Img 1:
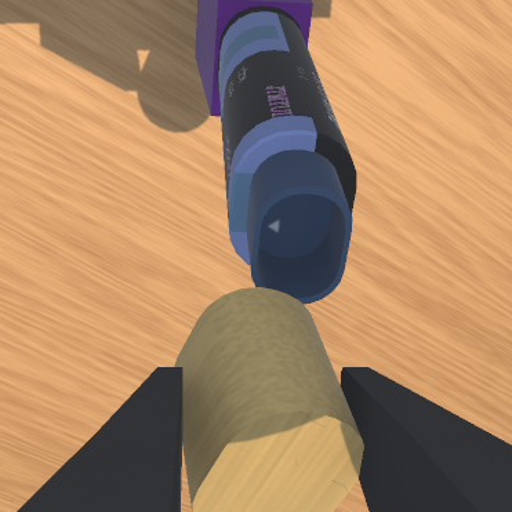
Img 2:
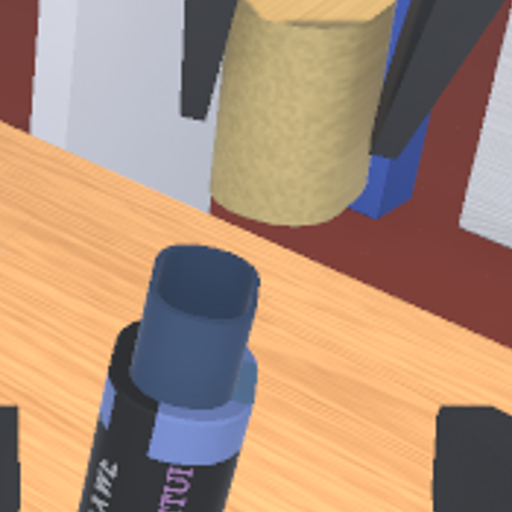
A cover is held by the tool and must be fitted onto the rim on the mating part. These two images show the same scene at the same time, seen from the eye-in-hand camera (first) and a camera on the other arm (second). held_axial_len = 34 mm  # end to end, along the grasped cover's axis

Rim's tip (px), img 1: [300, 248]
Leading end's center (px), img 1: [242, 354]
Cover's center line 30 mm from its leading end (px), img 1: [273, 469]
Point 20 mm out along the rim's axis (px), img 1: [313, 306]
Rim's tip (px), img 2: [205, 282]
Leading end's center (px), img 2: [287, 186]
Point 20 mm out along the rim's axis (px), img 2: [231, 176]
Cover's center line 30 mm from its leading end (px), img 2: [311, 16]
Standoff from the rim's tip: 12.7 mm
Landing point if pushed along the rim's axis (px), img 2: [270, 250]
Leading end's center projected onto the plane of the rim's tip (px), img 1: [239, 317]
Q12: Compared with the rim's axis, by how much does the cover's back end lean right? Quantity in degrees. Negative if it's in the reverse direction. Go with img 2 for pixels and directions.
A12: -7
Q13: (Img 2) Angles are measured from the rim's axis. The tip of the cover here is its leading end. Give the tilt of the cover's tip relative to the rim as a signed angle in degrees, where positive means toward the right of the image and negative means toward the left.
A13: +7°
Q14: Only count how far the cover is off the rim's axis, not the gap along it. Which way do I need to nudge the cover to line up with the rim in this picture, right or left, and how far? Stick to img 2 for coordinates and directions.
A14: Left, 9.4 mm
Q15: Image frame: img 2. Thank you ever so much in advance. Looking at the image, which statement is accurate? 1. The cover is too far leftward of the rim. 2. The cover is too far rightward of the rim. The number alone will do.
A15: 2
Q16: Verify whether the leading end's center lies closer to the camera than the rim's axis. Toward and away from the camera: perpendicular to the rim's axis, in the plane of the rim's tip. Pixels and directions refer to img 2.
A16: No
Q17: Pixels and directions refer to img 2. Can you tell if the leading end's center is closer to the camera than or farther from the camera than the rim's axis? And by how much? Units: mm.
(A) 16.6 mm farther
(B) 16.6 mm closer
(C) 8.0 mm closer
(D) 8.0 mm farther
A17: A
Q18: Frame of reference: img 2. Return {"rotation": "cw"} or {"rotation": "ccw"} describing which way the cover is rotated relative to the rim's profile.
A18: {"rotation": "cw"}
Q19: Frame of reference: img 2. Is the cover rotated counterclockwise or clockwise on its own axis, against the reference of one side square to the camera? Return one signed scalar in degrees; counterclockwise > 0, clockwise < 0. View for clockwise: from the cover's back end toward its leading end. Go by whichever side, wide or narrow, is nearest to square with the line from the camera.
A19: -21
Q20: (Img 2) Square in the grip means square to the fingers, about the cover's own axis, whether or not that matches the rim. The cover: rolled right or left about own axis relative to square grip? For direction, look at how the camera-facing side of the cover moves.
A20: Left
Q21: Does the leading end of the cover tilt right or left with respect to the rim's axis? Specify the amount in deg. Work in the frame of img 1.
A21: Left, 6°
